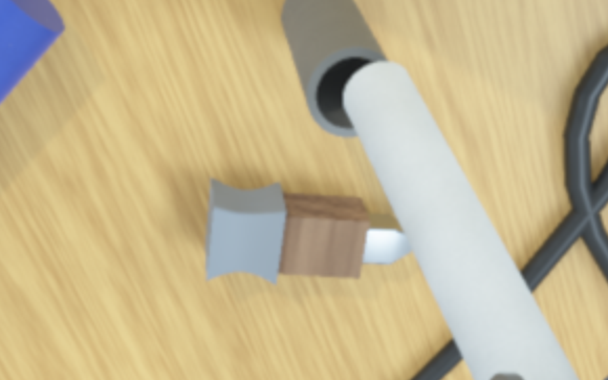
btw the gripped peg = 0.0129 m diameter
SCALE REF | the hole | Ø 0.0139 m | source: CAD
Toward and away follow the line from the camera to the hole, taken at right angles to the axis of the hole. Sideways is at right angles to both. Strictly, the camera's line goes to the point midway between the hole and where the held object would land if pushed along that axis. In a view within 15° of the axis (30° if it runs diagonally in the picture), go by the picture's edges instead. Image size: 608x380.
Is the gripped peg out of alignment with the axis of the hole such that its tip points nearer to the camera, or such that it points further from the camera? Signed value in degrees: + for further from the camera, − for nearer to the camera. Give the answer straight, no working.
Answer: -19
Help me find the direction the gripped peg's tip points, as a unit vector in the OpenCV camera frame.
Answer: [-0.17, -0.76, 0.63]
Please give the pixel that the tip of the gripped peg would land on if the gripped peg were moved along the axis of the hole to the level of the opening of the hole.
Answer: (372, 84)
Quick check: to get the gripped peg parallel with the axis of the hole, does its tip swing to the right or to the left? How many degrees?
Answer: Right, 1°
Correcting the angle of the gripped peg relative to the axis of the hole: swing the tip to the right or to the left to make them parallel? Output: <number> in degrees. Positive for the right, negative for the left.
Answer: 1
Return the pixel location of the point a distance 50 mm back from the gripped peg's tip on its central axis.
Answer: (467, 268)
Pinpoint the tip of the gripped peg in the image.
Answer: (374, 87)
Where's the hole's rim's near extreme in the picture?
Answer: (337, 61)
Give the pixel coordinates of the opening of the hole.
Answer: (352, 93)
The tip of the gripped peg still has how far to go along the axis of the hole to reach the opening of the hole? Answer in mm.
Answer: 1.7 mm
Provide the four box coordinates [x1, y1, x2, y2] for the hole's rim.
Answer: [316, 56, 388, 128]
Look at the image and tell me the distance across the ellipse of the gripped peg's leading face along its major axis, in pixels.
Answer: 53 px
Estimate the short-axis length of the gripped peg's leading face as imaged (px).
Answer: 40 px
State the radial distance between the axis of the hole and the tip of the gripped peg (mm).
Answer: 4.1 mm
